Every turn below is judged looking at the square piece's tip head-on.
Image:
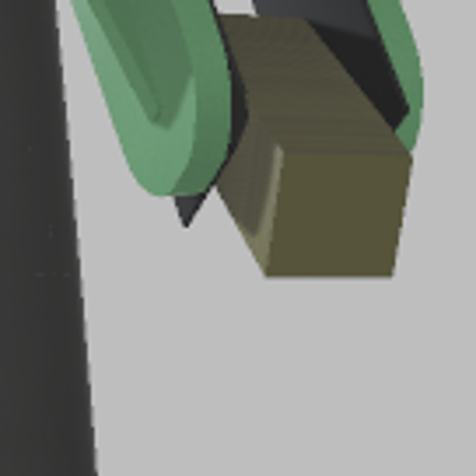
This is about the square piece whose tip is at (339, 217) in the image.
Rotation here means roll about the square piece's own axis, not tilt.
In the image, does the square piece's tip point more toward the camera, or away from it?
Toward
